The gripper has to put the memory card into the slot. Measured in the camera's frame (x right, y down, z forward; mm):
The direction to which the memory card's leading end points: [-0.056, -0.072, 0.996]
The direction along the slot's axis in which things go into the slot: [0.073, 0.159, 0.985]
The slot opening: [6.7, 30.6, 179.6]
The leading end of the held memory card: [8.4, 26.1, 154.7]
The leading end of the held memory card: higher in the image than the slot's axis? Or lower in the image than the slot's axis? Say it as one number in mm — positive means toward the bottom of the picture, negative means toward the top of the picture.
-0.5
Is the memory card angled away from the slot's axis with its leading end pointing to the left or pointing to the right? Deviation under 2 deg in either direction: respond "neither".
left
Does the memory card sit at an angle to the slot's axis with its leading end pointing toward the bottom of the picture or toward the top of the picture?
up
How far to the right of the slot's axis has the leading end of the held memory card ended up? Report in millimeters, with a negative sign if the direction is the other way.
3.5
